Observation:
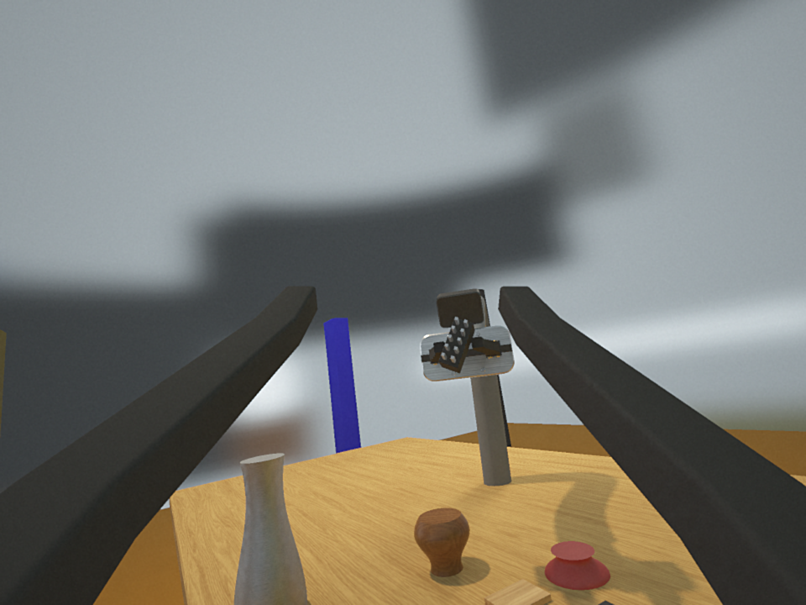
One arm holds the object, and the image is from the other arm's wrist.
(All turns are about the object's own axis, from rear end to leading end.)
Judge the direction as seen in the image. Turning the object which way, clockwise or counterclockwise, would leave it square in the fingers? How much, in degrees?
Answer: 26° counterclockwise
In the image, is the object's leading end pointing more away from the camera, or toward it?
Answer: toward
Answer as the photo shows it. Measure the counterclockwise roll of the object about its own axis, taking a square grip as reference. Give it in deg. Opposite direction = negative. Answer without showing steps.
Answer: -26
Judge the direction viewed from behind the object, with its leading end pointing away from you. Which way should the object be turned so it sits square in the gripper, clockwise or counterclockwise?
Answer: clockwise
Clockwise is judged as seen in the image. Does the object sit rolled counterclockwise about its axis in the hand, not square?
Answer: no
